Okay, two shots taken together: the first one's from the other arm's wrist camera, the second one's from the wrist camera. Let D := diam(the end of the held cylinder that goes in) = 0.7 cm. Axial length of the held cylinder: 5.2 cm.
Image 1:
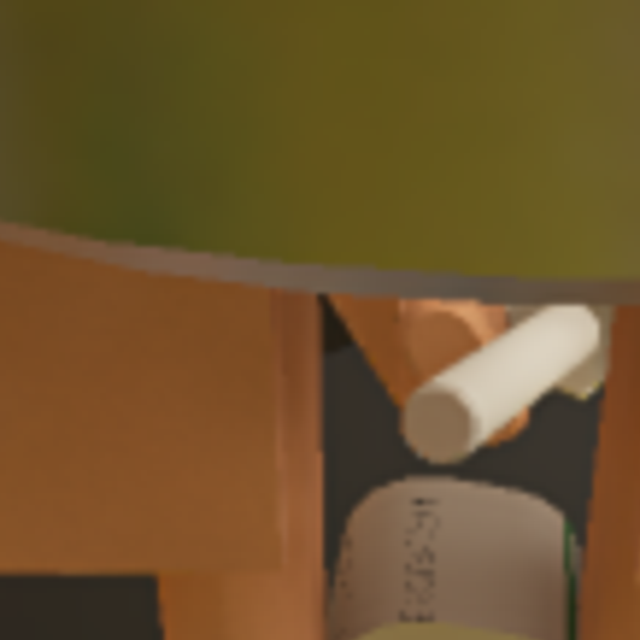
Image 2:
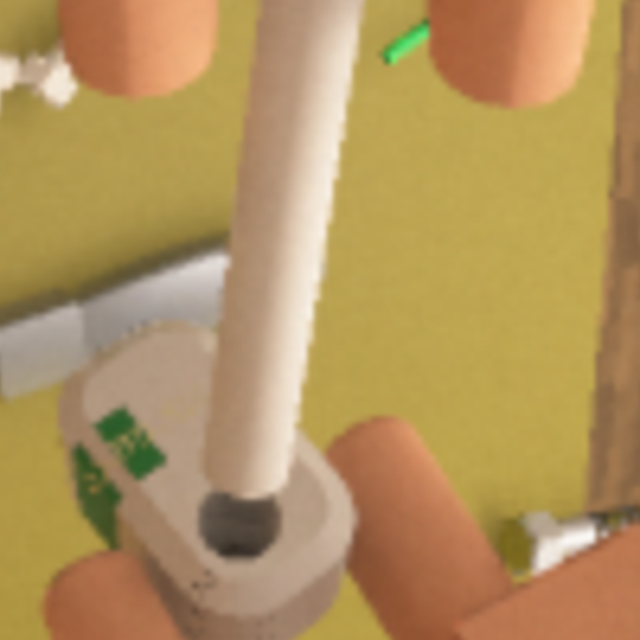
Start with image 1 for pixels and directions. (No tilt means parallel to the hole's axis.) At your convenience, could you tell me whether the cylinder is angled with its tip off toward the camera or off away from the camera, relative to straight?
Toward
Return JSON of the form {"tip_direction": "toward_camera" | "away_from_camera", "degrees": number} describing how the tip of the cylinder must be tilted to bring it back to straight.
{"tip_direction": "away_from_camera", "degrees": 24}
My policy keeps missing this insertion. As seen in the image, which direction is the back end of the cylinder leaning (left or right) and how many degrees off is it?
Right, 17 degrees
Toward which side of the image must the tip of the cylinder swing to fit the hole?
Right
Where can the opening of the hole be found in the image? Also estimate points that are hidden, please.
x=439, y=533
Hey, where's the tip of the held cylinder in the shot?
x=438, y=424
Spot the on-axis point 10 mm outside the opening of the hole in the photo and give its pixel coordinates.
x=443, y=453
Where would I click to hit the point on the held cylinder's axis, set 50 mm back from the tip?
x=578, y=325
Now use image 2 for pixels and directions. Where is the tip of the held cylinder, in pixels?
x=243, y=474
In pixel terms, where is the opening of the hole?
x=239, y=520
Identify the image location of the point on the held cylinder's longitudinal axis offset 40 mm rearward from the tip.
x=308, y=18
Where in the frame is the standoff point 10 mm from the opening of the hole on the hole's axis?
x=242, y=477
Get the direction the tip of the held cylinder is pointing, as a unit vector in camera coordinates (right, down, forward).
[-0.15, 0.85, 0.51]
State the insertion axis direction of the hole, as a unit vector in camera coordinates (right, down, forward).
[-0.10, 0.50, 0.86]
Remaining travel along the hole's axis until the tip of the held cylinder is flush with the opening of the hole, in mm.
12.8 mm
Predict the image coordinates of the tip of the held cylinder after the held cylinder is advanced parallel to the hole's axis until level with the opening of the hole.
x=239, y=530
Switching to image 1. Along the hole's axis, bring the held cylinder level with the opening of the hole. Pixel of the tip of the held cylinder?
x=434, y=525
